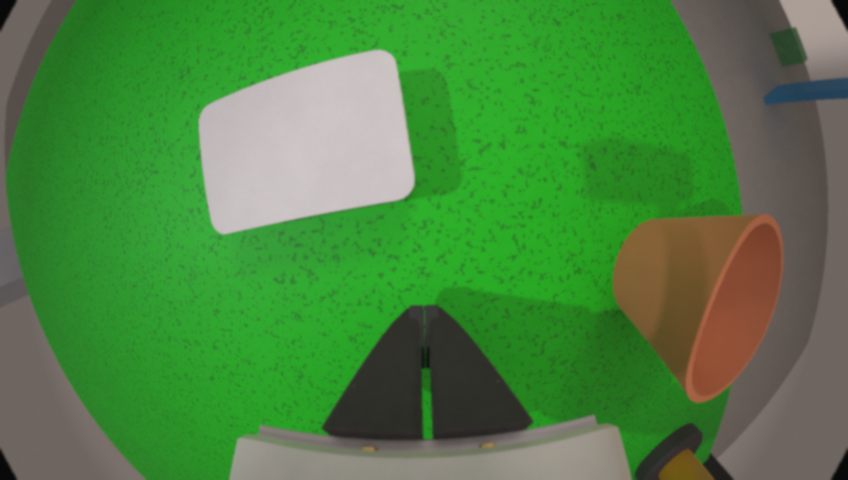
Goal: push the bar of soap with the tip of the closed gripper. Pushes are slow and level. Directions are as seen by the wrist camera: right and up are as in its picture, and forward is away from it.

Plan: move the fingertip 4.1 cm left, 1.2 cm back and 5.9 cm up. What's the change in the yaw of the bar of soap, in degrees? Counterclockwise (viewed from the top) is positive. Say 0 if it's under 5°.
0
